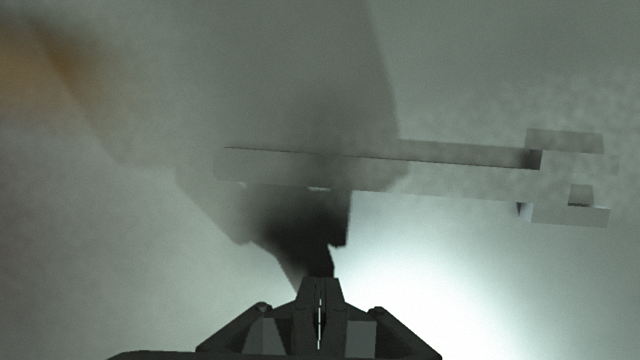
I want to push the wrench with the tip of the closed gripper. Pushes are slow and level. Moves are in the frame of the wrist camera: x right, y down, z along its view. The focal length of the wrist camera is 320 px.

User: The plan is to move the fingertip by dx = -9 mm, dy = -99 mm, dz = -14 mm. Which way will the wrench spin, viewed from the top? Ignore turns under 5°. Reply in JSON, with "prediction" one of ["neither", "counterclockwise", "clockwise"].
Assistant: {"prediction": "clockwise"}

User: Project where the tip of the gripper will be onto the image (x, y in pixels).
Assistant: (299, 80)

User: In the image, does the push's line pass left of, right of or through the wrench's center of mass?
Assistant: Left of it

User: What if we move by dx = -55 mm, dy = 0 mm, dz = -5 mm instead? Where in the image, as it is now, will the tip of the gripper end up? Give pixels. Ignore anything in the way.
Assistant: (201, 299)

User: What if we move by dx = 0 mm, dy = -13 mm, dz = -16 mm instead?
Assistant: (320, 277)

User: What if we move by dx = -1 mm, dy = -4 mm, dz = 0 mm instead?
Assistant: (318, 286)

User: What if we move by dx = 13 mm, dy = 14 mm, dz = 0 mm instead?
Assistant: (347, 324)
